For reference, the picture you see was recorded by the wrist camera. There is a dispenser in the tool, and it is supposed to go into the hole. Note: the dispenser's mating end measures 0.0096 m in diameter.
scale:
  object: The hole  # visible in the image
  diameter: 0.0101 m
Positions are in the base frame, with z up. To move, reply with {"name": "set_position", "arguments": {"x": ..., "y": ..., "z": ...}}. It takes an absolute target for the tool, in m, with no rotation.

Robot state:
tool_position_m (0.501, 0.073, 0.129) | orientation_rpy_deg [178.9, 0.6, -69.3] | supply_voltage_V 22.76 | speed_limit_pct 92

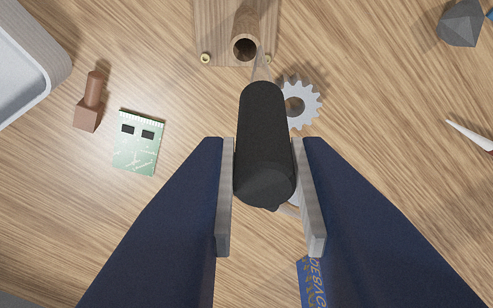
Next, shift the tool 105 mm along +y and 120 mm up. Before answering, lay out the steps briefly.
Now at (0.501, 0.073, 0.129)
Move by (0.000, 0.105, 0.120)
x: 0.501 + 0.000 = 0.501
y: 0.073 + 0.105 = 0.178
z: 0.129 + 0.120 = 0.249
=> {"name": "set_position", "arguments": {"x": 0.501, "y": 0.178, "z": 0.249}}
